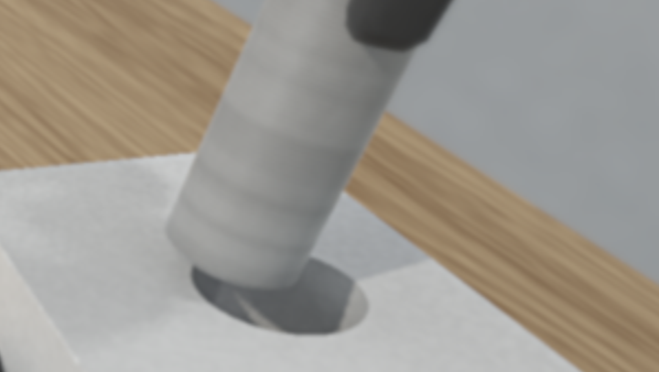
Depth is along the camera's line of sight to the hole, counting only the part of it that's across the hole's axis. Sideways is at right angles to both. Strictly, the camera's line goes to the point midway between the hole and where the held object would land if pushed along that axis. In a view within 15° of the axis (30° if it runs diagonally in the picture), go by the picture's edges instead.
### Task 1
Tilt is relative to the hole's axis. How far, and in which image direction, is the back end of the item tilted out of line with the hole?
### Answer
12° to the right

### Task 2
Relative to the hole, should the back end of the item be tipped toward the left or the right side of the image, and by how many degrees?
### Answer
Toward the left side, 12 degrees

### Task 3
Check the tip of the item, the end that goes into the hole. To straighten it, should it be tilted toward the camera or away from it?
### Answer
Away from it

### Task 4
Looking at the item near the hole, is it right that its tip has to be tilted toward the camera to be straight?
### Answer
No

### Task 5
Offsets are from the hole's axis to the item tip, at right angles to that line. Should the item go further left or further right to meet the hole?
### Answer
right

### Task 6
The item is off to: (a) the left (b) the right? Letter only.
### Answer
a

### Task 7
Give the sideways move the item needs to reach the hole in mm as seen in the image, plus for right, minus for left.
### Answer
+3.8 mm
